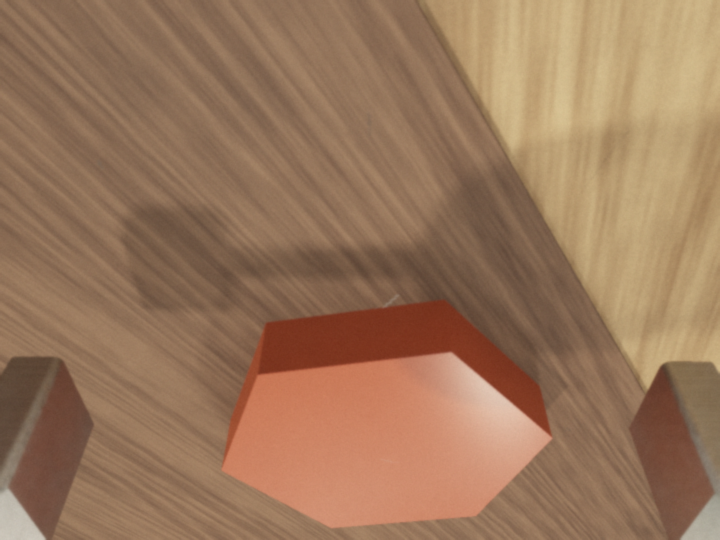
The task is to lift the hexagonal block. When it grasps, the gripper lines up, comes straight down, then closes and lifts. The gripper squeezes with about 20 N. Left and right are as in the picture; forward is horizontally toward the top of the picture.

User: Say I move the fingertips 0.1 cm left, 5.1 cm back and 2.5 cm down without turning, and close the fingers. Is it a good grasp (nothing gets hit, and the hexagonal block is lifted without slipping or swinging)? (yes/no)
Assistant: yes

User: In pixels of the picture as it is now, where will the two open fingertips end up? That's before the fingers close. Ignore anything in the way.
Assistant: [160, 433] and [556, 436]
